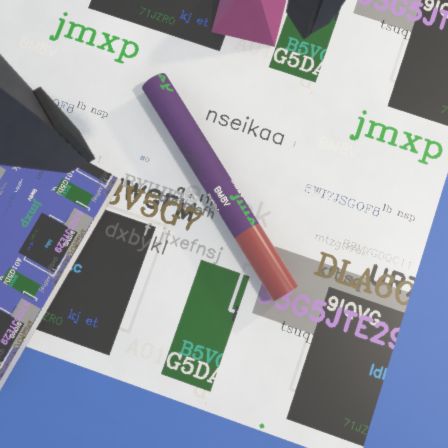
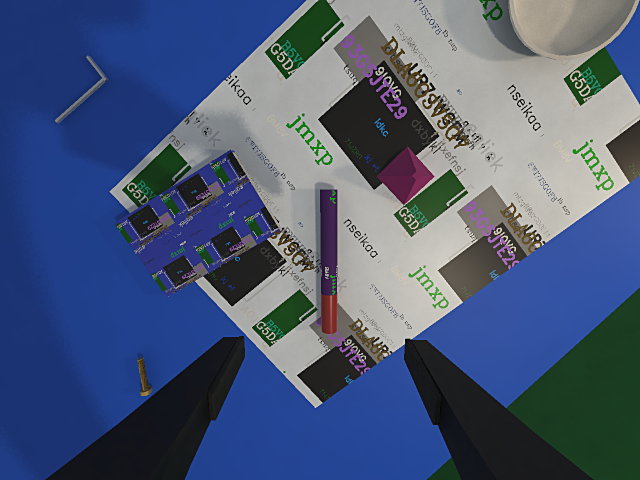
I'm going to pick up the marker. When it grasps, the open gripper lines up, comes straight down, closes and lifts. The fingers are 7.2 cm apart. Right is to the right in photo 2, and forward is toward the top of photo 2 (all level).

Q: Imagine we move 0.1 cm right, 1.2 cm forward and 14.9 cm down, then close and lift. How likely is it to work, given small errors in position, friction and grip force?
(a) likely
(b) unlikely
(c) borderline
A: c
